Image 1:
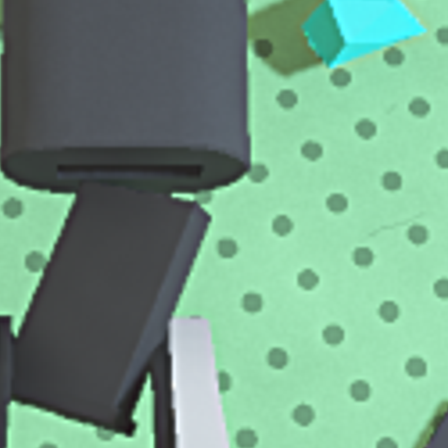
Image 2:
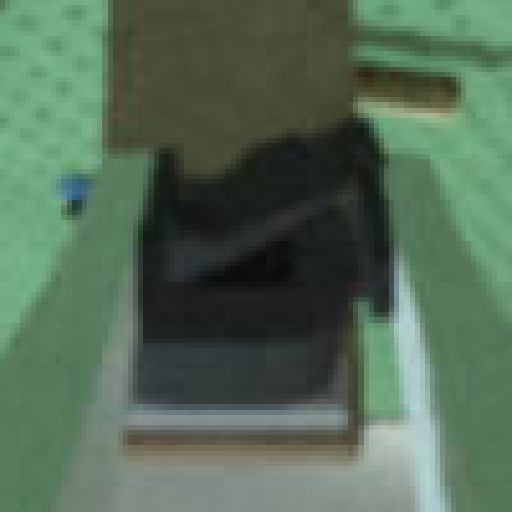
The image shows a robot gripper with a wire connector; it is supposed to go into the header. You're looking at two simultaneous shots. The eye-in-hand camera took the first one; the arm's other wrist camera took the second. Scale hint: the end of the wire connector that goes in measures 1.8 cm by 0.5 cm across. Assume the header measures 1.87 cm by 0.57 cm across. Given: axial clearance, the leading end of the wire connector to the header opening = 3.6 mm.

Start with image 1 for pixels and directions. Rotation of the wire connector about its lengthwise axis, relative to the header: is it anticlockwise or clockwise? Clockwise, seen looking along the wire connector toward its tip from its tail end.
Anticlockwise
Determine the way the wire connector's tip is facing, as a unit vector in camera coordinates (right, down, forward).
[0.37, -0.90, 0.24]
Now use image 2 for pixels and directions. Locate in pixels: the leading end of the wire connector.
(190, 254)
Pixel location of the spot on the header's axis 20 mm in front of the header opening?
(205, 208)
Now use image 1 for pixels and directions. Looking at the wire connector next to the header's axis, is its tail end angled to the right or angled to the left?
Left
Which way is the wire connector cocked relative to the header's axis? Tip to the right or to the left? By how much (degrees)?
Right, 22°
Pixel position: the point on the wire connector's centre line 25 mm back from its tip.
(72, 375)
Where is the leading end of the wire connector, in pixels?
(146, 197)
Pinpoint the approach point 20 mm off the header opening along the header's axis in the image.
(130, 322)
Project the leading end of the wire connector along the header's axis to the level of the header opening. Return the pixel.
(146, 170)
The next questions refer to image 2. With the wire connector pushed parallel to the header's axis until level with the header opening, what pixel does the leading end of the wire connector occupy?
(192, 262)
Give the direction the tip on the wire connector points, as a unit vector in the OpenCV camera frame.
[-0.37, 0.28, 0.88]
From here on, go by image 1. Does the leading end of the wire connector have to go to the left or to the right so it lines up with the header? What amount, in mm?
Left, 2.2 mm
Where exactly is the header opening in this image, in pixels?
(129, 171)
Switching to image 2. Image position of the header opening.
(211, 261)
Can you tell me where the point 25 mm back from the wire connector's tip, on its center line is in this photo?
(277, 189)
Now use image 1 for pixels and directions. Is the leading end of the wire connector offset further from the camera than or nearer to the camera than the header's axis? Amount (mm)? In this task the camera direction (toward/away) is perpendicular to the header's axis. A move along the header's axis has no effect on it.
Nearer, 0.1 mm
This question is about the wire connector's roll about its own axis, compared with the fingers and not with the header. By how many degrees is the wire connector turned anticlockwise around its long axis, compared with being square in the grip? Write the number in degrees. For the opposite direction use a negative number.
29
